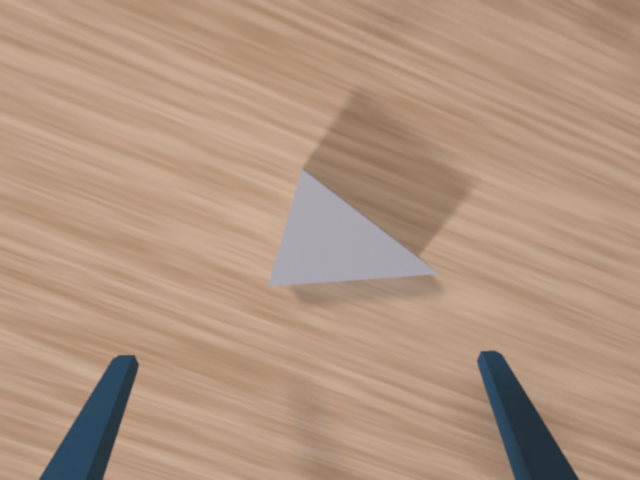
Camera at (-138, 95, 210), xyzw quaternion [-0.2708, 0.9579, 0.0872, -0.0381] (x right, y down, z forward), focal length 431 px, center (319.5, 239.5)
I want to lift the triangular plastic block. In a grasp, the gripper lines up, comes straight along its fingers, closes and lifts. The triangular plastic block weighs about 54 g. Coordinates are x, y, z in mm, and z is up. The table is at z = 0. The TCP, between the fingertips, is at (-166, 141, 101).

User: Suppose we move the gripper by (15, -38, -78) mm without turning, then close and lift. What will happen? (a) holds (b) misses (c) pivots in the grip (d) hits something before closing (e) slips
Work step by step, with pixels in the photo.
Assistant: Open fingertips: (216, 189) and (432, 189)
Their height above the table: 23 mm
Way in: clear.
The fingers overlap it by 14 mm from their tips.
They meet a corner or a slope.
That's too steep for friction to hold.
Answer: e
